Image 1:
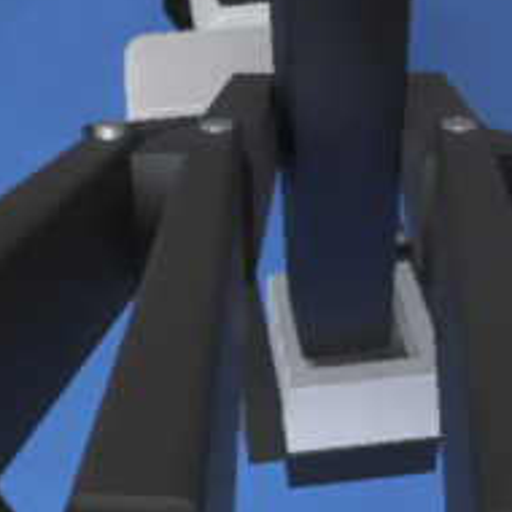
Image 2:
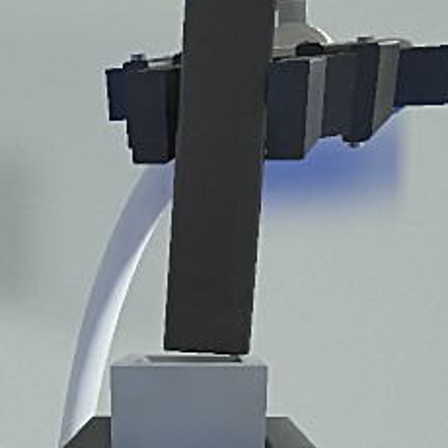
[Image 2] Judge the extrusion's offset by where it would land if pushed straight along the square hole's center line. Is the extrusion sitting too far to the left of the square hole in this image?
No

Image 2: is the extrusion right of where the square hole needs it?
yes

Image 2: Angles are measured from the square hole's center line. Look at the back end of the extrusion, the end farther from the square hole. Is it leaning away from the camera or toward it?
Away

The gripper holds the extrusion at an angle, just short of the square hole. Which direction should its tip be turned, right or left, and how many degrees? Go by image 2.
Right, 3.3 degrees

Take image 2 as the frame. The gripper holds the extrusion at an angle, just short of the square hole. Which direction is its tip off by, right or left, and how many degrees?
Left, 3.3 degrees

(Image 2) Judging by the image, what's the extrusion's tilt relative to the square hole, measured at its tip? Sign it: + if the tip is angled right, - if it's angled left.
-3.3°
